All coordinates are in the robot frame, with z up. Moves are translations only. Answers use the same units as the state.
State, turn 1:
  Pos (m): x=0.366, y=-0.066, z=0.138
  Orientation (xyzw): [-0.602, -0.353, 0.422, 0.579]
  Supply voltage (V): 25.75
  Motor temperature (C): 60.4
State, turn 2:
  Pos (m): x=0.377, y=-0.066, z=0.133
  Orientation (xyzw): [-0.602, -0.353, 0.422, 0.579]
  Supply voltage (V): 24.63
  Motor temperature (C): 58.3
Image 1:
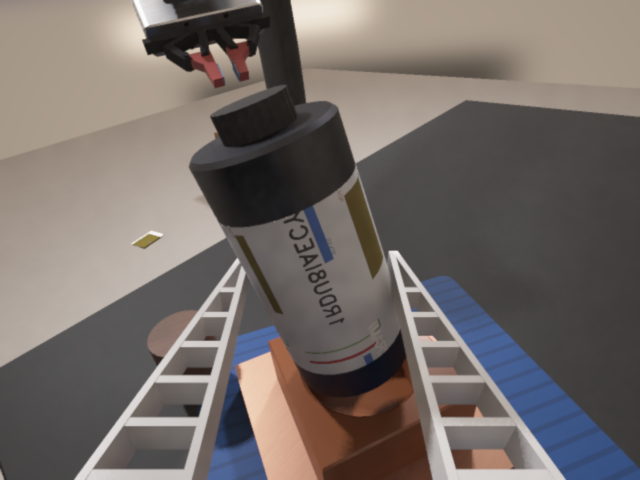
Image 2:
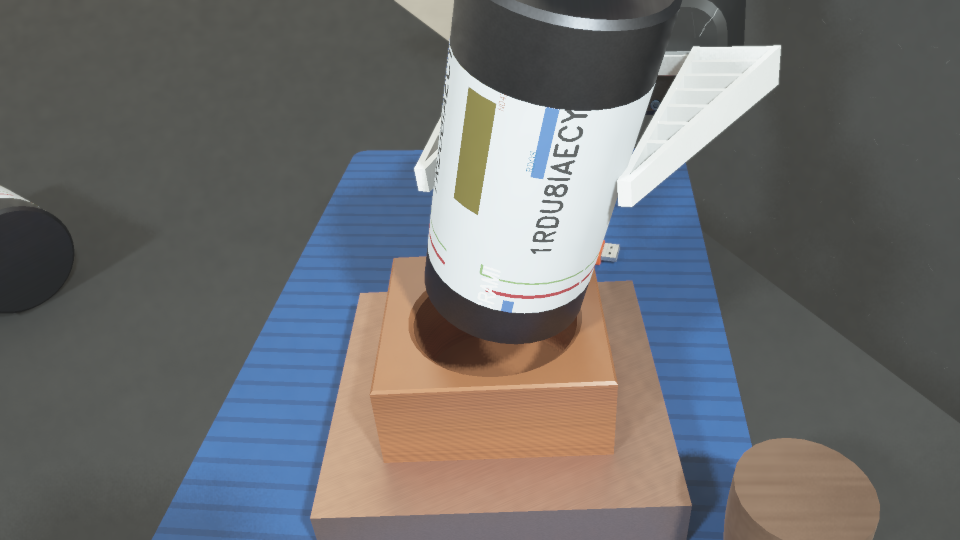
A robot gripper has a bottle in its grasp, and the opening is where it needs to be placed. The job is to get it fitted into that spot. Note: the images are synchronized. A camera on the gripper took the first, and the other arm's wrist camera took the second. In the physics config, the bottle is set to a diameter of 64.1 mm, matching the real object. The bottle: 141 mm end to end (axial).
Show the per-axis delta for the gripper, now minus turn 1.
x=0.011, y=0.000, z=-0.005

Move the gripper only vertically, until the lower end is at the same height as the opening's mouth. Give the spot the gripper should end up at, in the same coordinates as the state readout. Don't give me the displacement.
x=0.377, y=-0.066, z=0.119

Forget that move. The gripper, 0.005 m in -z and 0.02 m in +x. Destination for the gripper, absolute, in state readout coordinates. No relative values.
x=0.397, y=-0.066, z=0.128
